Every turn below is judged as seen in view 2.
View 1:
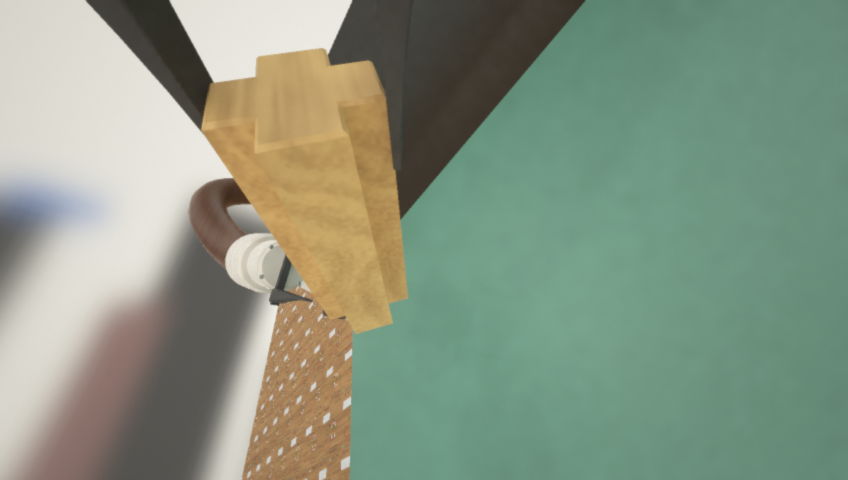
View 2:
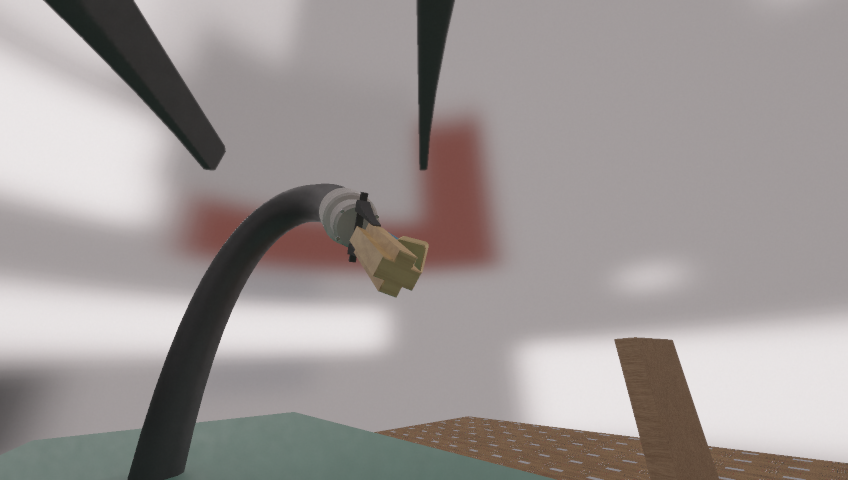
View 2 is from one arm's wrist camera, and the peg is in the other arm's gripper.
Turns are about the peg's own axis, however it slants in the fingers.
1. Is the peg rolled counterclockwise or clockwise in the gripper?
clockwise
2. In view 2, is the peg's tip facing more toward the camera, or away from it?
toward
